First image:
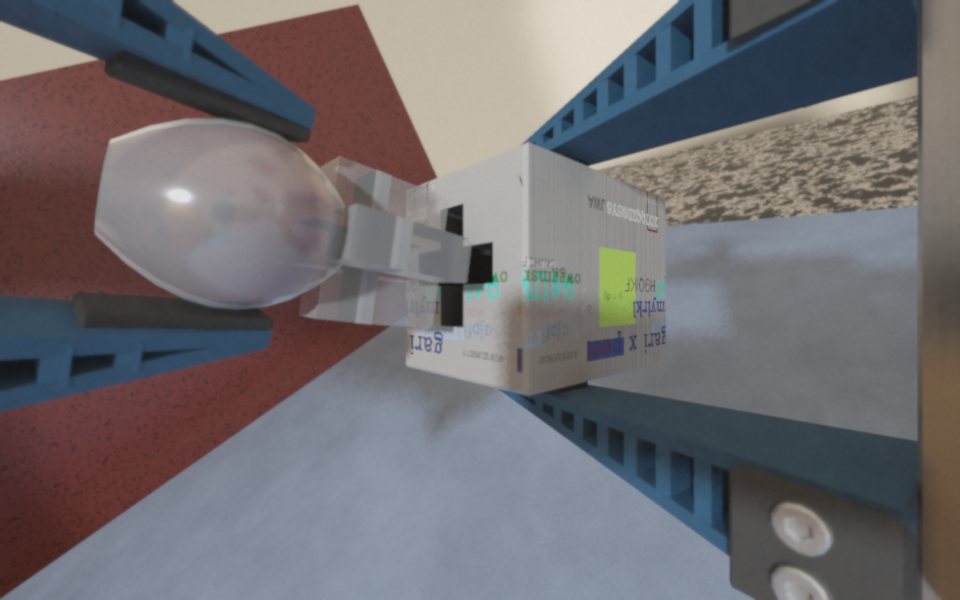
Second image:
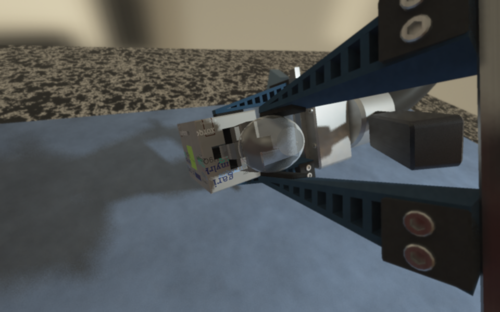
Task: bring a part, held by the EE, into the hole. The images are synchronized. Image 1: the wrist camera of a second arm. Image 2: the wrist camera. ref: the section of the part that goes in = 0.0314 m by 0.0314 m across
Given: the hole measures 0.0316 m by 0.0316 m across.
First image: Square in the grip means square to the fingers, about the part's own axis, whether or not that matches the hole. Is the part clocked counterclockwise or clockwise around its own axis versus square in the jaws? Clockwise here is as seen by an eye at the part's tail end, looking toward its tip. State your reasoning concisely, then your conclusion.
Across its tip, its midline runs from [421, 324] to [437, 204]
Square in the fingers, that would run from [414, 322] to [444, 204]
So it's rolled about 12° counterclockwise
Answer: counterclockwise
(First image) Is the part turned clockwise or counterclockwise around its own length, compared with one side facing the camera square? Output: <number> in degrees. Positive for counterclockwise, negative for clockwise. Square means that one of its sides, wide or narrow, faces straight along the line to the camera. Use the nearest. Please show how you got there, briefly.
Across its tip, its midline runs from [421, 324] to [437, 204]
Square to the camera, that would run from [416, 323] to [443, 204]
So it's rolled about 9° counterclockwise
Answer: +9
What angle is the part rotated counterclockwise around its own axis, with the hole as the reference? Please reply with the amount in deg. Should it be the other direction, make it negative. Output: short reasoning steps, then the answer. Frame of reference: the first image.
Across its tip, its midline runs from [421, 324] to [437, 204]
Matched to the hole, that would run from [422, 325] to [435, 205]
So it's rolled about 2° clockwise
Answer: -2
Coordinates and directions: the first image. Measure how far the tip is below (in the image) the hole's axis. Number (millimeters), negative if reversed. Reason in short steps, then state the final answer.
Tip at [429, 264], hole at [451, 266]
Gap along the axis ≈ 8.5 mm
Pushed straight in, it lands at [456, 266]
Its miss has a component of 0.9 px up in the image
Scale that way ≈ 3.84 px/mm
Offset = 0.9 / 3.84 = 0.2 mm
Answer: -0.2
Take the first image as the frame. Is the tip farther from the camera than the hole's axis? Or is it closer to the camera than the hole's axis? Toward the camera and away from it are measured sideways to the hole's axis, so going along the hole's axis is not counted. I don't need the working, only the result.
closer
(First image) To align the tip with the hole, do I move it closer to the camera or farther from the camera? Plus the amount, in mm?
farther, 2.1 mm
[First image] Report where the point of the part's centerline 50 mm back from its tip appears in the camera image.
[172, 203]
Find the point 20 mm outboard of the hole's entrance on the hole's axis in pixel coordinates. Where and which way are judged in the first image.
[382, 261]
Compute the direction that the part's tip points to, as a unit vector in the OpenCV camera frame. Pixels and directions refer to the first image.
[0.73, 0.13, 0.67]
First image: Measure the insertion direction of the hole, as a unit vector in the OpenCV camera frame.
[0.74, 0.00, 0.67]
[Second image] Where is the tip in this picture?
[239, 148]
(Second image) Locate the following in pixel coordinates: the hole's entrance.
[232, 148]
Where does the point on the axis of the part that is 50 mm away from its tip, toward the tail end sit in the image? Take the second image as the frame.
[280, 142]
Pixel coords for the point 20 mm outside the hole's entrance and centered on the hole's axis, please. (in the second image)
[244, 150]
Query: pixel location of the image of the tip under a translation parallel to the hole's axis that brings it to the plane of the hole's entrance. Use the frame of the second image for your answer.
[234, 147]
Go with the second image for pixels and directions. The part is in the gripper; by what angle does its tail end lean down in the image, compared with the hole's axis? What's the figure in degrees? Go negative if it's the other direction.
-7
